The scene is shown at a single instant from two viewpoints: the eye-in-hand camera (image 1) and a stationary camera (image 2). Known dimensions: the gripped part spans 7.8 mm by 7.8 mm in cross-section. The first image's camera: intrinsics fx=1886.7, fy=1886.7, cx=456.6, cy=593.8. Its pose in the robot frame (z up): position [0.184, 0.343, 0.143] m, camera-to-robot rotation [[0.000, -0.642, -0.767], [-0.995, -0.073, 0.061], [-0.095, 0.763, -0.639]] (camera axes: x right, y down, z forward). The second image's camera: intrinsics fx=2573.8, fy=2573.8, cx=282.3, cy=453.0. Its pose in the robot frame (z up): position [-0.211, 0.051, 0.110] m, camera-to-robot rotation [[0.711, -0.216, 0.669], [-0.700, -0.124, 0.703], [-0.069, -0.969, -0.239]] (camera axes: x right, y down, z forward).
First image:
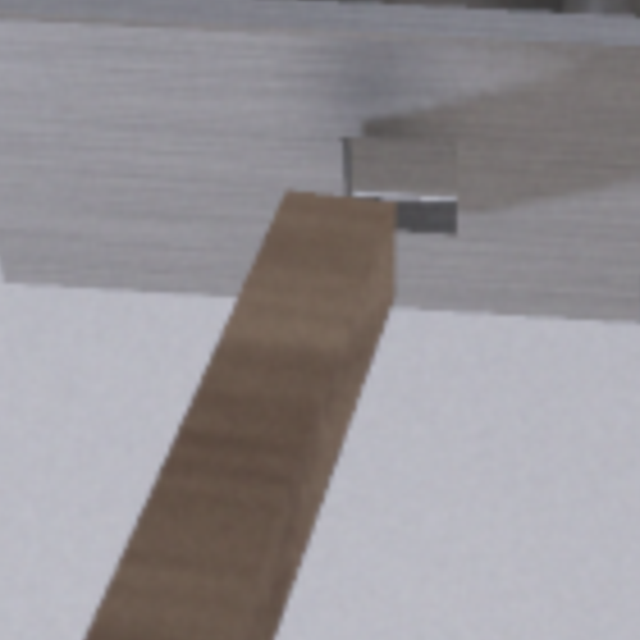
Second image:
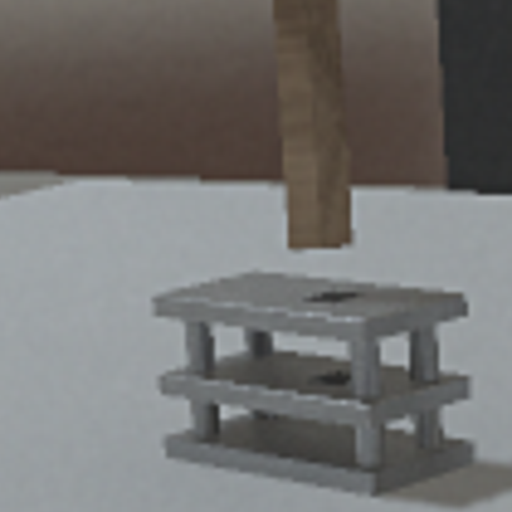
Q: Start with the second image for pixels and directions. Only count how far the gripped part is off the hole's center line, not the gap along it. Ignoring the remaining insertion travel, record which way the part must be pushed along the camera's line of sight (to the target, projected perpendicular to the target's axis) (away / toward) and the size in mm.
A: Toward, 3.1 mm

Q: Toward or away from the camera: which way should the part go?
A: Toward the camera

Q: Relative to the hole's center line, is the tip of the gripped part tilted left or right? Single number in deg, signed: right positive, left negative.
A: 0

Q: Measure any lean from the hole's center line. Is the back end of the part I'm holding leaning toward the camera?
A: No.

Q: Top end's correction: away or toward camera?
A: toward

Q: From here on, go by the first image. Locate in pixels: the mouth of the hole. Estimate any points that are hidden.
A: [400, 186]

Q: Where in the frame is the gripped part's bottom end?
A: [342, 241]

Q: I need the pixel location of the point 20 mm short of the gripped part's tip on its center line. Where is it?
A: [273, 416]

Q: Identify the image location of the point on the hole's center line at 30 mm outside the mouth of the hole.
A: [347, 476]

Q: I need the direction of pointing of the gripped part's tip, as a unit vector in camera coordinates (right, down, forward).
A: [0.18, -0.69, 0.70]

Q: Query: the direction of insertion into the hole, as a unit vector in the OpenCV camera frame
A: [0.10, -0.76, 0.64]

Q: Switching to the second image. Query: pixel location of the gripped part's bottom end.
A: [321, 248]

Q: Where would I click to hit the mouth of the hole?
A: [332, 297]

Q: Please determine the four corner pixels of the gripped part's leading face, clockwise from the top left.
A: [288, 250], [321, 247], [353, 246], [321, 249]

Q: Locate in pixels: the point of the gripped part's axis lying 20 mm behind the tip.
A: [313, 131]

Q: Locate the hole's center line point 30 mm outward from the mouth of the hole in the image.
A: [321, 122]

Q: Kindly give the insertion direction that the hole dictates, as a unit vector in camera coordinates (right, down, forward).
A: [0.07, 0.97, 0.24]

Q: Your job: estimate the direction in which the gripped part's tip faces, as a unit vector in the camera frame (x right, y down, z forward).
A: [0.06, 0.99, 0.11]

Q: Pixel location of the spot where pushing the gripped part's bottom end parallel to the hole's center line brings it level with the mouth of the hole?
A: [324, 294]

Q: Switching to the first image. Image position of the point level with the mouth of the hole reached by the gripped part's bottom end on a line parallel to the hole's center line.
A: [357, 171]

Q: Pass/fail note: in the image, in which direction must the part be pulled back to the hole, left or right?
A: Right

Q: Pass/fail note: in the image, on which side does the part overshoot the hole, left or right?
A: Left

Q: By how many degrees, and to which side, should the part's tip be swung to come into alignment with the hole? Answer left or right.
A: 6 degrees, left
